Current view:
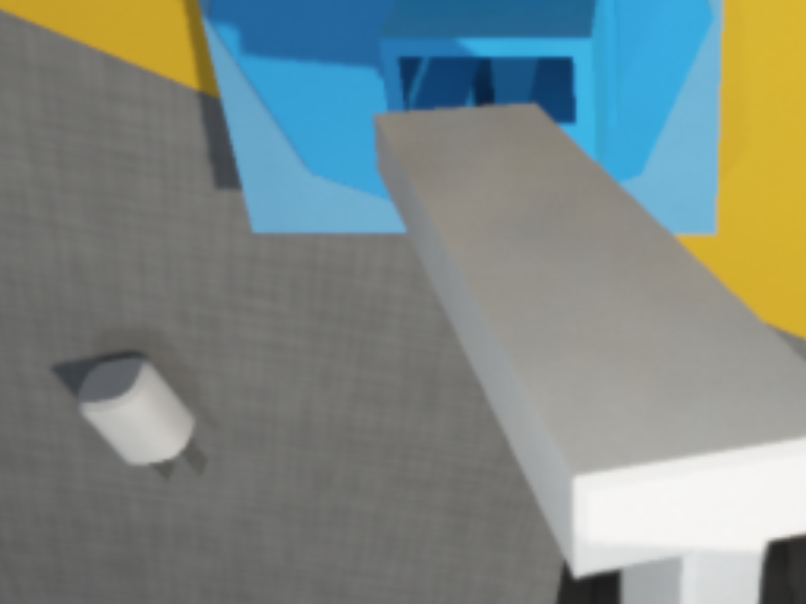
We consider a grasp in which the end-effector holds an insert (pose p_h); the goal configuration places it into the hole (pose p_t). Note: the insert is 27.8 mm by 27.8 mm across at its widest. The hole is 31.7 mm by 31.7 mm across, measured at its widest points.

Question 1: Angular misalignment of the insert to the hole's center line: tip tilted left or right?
left
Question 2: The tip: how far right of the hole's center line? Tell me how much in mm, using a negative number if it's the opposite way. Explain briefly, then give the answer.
Tip at (457,183), hole at (492,134)
Gap along the axis ≈ 17.5 mm
Pushed straight in, it lands at (471,136)
Its miss has a component of 20.0 px left
Scale that way ≈ 5.41 px/mm
Offset = 20.0 / 5.41 = 3.7 mm
So: -3.7
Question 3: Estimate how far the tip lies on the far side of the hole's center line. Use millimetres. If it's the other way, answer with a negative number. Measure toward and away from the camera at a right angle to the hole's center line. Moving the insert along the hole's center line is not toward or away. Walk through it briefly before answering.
Tip at (457,183), hole at (492,134)
Gap along the axis ≈ 17.5 mm
Pushed straight in, it lands at (471,136)
Its miss has a component of 7.6 px away from the camera
Scale that way ≈ 4.65 px/mm
Offset = 7.6 / 4.65 = 1.6 mm
So: 1.6
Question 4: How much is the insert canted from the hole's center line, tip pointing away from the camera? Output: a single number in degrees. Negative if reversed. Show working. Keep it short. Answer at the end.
Tip at (457,183)
50 mm back along its center line: (528,291)
If it were straight, that would be at (405,364)
The difference has a component of 82.8 px toward the camera
At about 5.56 px/mm, that's 82.8 / 5.56 = 14.9 mm
Its back end leans asin(14.9 / 50) = 17° that way, so its tip points away from the camera
So: 17
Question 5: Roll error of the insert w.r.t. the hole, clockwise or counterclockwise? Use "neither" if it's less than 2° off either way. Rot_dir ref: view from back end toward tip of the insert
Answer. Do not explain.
clockwise
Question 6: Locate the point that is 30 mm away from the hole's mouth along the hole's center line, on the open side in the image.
(470,220)
